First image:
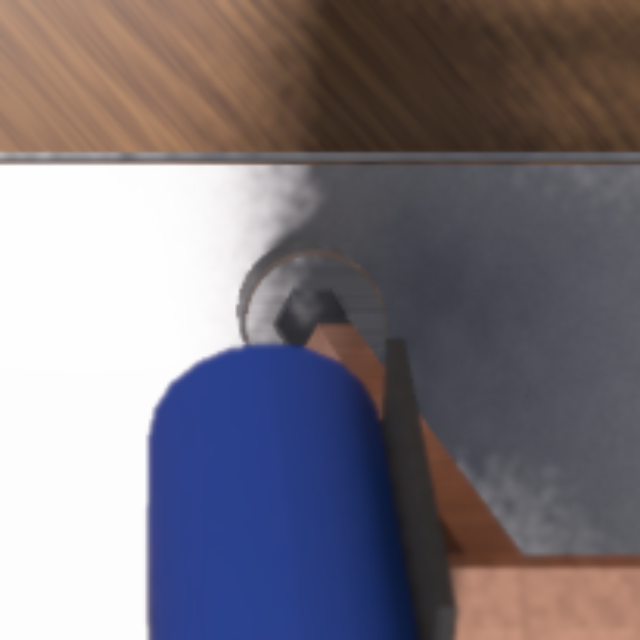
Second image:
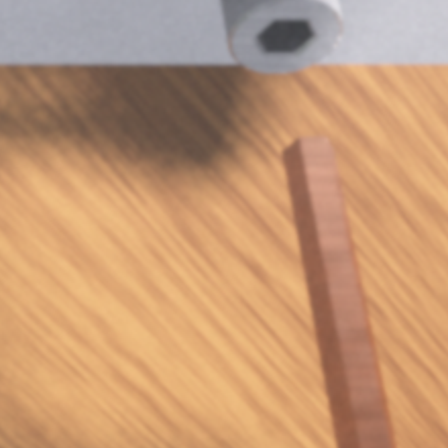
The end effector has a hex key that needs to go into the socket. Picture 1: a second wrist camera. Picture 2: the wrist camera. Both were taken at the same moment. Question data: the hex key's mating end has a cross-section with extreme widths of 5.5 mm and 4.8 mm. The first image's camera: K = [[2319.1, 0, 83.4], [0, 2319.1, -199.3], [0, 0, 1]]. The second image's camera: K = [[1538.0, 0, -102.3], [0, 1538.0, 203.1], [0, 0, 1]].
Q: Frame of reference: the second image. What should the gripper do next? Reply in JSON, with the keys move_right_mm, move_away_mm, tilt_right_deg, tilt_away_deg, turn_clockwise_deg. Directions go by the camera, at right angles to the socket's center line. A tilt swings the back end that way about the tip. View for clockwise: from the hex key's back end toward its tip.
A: {"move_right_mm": 0.0, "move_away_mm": 0.1, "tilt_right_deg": 0, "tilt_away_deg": 0, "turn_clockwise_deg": 0}
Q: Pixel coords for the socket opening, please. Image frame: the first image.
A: (315, 324)
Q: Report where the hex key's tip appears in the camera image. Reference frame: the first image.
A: (335, 355)
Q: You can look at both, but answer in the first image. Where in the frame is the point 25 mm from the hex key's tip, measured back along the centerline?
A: (374, 417)
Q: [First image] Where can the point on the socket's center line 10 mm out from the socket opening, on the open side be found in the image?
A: (327, 343)
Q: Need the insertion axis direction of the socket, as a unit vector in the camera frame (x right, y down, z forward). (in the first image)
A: [0.00, 0.07, 1.00]
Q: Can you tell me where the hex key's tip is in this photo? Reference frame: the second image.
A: (307, 148)
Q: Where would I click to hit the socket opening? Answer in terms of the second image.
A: (285, 38)
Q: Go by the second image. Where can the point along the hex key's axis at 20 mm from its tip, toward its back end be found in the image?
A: (339, 312)
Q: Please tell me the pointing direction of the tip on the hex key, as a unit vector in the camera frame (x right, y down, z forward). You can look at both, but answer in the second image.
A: [0.00, -0.81, 0.59]
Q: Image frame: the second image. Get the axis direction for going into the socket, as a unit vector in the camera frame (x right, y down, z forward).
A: [0.00, -0.81, 0.59]
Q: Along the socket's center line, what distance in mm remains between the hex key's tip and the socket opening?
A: 15.3 mm
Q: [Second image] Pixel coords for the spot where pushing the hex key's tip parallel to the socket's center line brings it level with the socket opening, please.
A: (285, 38)
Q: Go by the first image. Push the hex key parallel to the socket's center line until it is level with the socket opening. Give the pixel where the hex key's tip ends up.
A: (315, 325)
